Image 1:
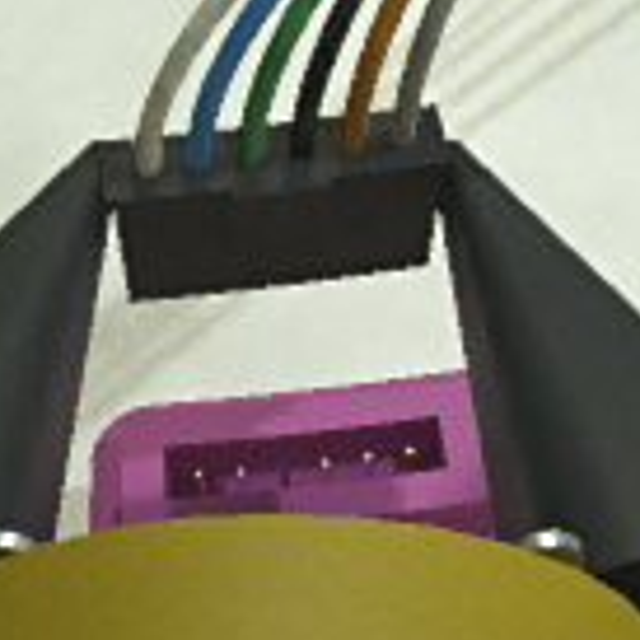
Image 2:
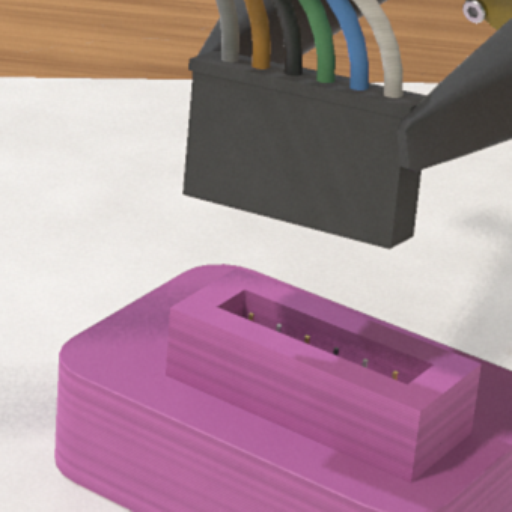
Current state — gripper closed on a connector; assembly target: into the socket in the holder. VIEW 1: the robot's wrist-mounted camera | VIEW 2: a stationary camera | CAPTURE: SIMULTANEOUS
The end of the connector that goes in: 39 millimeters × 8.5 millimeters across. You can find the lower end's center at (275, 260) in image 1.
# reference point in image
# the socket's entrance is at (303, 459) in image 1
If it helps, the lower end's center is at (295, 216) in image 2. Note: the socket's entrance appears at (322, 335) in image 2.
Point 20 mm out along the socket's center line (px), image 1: (293, 384)
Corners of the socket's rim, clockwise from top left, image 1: (163, 445), (438, 415), (448, 468), (164, 499)
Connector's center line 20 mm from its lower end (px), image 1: (275, 172)
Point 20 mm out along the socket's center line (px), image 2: (333, 234)
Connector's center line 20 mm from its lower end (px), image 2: (307, 100)
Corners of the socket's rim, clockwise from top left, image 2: (216, 306), (244, 289), (433, 364), (407, 384)
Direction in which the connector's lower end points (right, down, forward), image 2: [-0.06, 0.96, 0.28]
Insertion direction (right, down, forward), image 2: [-0.03, 0.91, 0.42]
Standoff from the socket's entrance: 28.8 mm
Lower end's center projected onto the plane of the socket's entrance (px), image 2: (280, 366)
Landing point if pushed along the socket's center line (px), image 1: (291, 379)
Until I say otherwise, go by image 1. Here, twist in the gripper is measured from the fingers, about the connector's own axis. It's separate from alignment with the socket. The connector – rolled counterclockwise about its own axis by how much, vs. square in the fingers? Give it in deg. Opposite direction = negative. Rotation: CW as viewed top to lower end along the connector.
8
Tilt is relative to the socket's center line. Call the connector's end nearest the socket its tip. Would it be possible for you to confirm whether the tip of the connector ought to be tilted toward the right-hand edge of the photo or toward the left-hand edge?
It ought to be tilted toward the right-hand edge.
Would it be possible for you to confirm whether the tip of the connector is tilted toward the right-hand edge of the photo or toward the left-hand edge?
It is tilted toward the left-hand edge.
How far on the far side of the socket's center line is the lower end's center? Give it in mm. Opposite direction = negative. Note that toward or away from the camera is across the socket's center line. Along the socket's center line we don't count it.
14.2
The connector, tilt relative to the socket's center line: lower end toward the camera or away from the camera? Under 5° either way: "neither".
Away
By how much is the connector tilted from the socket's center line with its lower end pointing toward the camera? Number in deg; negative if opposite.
-7
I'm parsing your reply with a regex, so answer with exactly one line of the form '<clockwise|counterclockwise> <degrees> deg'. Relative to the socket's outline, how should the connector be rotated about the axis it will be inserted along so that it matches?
clockwise 4 deg
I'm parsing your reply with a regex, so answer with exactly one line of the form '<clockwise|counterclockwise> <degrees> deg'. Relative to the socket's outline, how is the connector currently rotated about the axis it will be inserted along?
counterclockwise 4 deg
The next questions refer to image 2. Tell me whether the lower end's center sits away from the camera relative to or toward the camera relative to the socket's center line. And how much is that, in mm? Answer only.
Toward, 12.5 mm
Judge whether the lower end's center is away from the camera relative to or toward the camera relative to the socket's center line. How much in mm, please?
Toward, 12.5 mm
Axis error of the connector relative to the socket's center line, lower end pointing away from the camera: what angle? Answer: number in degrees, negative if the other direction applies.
-8
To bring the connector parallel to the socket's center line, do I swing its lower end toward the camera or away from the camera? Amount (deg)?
Away, 8°
